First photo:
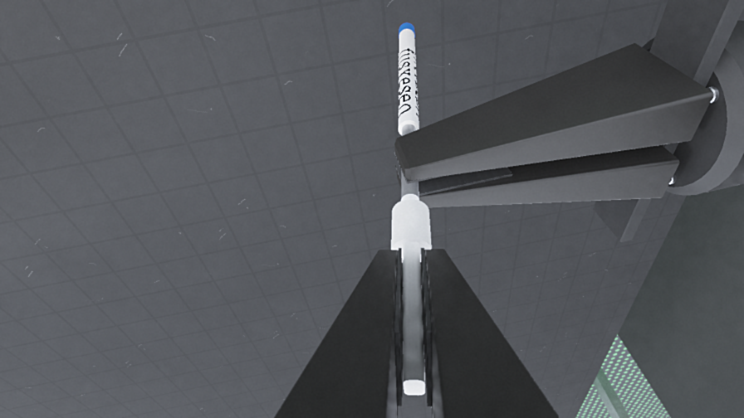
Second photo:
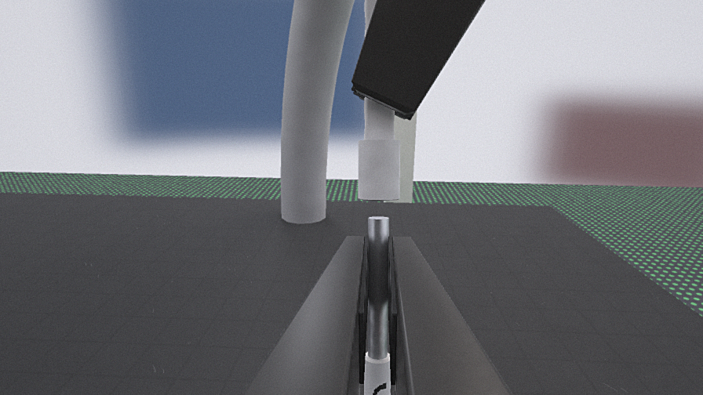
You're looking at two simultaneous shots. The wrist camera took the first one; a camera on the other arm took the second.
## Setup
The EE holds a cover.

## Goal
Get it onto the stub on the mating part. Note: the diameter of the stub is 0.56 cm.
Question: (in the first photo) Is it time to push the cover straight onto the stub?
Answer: Yes. It's lined up and straight, so push it straight on.
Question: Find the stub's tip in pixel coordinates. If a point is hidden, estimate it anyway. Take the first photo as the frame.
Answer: x=410, y=200
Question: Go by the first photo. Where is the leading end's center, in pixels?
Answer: x=410, y=211
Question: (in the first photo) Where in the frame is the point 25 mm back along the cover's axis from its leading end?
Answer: x=411, y=276
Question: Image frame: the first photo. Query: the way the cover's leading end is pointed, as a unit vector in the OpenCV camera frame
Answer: [0.05, -0.70, 0.71]
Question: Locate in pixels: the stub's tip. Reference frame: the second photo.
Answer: x=378, y=217
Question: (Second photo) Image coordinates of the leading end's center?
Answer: x=378, y=199
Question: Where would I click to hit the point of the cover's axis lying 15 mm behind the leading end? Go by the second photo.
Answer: x=379, y=144
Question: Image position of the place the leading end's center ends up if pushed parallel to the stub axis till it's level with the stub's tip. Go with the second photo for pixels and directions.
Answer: x=378, y=217
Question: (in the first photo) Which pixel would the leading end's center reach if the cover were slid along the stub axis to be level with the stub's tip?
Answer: x=410, y=200
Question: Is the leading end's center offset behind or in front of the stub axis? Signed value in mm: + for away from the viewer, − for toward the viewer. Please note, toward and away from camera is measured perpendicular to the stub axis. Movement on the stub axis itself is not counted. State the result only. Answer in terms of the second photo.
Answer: 0.0
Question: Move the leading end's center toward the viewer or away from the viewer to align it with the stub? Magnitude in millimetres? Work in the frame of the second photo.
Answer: 0.0 mm
